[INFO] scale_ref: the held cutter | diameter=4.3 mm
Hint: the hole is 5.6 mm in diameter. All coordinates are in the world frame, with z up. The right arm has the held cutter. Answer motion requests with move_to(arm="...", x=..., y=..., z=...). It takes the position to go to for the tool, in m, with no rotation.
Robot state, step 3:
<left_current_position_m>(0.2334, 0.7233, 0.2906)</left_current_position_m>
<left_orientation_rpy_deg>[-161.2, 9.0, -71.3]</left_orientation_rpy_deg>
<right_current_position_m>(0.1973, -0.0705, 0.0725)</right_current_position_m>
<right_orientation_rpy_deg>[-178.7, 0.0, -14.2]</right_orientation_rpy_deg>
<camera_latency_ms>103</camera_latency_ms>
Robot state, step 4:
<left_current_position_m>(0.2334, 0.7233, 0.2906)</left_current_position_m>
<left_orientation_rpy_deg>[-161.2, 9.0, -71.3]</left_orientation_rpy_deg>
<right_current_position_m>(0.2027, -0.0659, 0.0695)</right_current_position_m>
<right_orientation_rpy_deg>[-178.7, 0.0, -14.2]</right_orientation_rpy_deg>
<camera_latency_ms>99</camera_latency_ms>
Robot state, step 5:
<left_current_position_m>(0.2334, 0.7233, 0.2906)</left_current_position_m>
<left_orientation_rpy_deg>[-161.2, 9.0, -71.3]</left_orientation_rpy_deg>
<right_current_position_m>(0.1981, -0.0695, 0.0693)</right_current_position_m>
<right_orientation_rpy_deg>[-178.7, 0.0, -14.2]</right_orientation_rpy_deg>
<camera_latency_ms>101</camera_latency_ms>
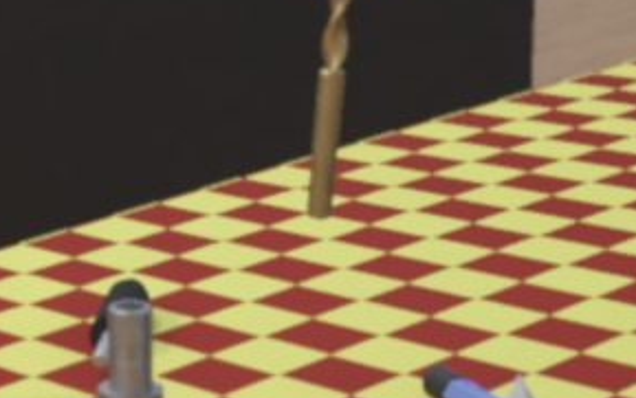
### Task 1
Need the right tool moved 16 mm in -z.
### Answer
move_to(arm="right", x=0.1981, y=-0.0695, z=0.0533)
